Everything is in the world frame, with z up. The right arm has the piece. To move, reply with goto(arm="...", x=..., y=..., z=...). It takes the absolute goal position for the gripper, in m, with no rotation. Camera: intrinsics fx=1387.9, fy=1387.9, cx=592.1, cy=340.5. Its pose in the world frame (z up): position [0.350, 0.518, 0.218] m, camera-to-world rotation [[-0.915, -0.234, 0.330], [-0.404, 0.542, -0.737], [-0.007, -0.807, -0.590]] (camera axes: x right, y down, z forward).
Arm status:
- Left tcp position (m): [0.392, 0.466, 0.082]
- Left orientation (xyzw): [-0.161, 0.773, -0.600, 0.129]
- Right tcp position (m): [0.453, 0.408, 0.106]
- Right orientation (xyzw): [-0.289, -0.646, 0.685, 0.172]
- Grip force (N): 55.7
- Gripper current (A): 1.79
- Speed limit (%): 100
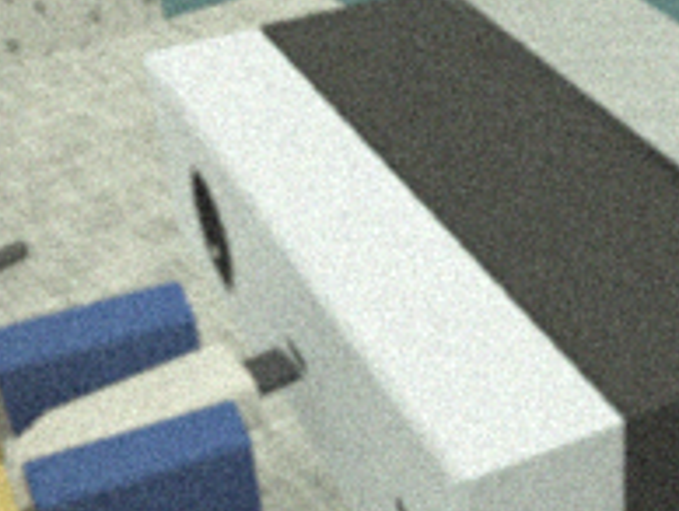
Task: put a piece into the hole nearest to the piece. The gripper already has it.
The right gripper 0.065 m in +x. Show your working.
Now at [0.453, 0.408, 0.106]
Move by [0.065, 0.000, 0.000]
x: 0.453 + 0.065 = 0.518
y: 0.408 + 0.000 = 0.408
z: 0.106 + 0.000 = 0.106
=> goto(arm="right", x=0.518, y=0.408, z=0.106)
